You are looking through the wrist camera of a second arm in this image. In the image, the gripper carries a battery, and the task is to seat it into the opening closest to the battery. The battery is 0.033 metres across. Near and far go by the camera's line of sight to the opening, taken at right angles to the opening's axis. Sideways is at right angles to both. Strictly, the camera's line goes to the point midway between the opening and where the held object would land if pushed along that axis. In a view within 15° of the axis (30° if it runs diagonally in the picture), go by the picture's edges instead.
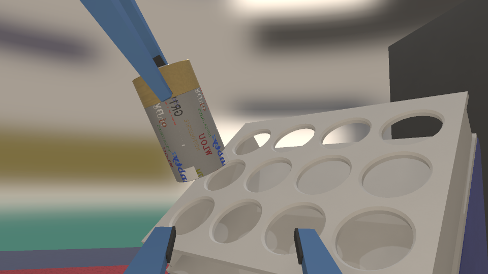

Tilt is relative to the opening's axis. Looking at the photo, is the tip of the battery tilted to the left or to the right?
To the left.

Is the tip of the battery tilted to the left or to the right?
The tip is tilted to the left.

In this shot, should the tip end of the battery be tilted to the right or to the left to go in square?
It should be tilted to the right.

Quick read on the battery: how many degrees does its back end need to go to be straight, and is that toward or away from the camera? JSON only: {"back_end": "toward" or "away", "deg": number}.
{"back_end": "toward", "deg": 11}
